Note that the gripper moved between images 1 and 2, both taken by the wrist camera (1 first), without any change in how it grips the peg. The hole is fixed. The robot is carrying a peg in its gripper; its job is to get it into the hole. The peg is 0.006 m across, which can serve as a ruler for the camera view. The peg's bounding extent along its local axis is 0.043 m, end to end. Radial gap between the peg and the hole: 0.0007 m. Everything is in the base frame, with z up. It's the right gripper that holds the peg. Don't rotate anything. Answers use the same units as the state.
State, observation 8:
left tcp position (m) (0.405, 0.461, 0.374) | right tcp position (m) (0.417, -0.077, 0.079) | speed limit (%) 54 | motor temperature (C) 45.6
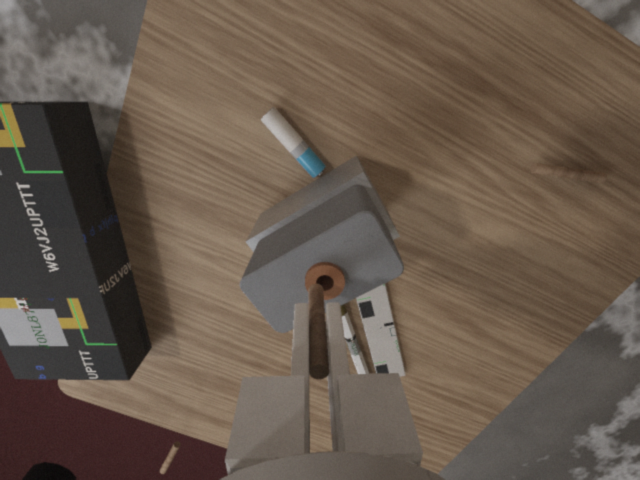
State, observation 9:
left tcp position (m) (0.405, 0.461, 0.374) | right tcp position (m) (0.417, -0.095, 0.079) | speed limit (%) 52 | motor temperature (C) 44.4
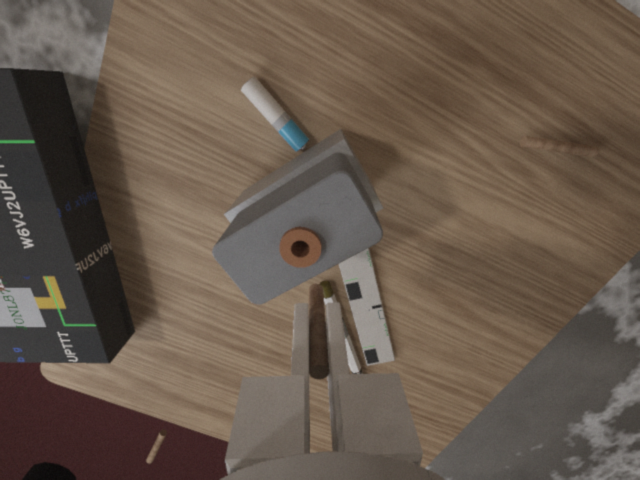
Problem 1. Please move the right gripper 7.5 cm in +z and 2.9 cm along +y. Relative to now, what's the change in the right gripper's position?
(0.000, 0.029, 0.075)
